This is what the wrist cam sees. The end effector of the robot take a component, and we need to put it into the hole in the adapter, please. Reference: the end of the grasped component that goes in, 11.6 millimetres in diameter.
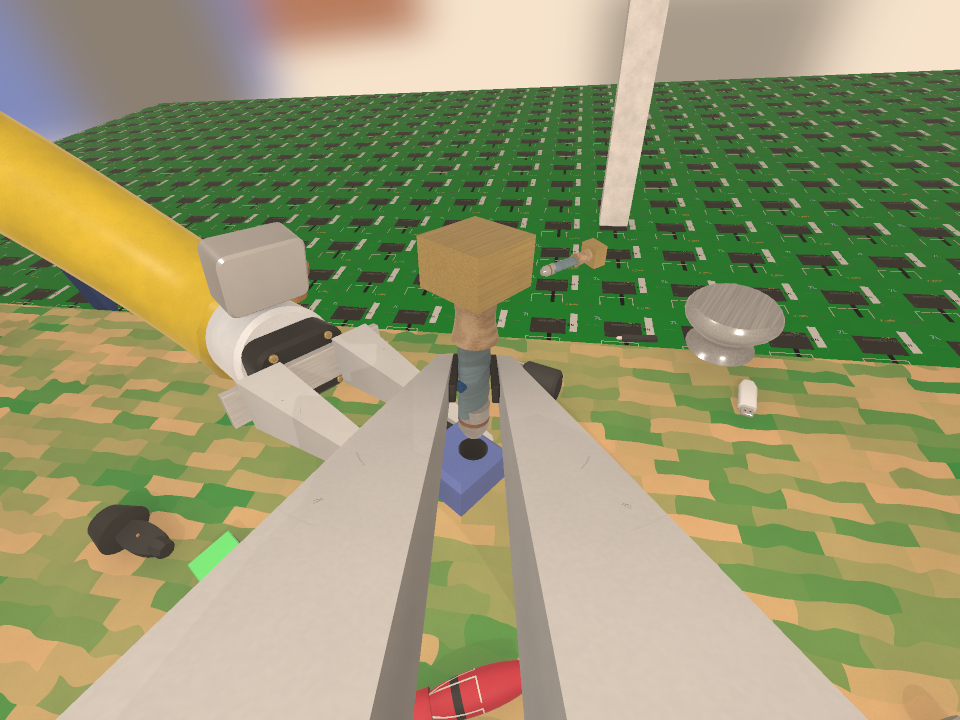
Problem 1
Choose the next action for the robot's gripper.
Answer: It's lined up and straight, so slide it straight in.

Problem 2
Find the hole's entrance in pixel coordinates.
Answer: (473, 448)

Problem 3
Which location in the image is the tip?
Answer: (473, 432)

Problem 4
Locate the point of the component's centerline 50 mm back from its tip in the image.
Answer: (475, 321)

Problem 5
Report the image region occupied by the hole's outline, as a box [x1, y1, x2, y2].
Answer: [458, 437, 488, 460]

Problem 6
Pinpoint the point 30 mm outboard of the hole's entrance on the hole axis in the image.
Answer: (474, 391)

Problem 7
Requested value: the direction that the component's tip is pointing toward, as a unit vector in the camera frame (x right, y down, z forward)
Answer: [-0.01, 0.81, 0.59]

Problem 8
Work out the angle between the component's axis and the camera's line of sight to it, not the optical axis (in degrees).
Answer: 44°

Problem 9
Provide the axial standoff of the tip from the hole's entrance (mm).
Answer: 9.1 mm

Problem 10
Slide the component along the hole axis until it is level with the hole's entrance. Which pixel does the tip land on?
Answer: (473, 448)
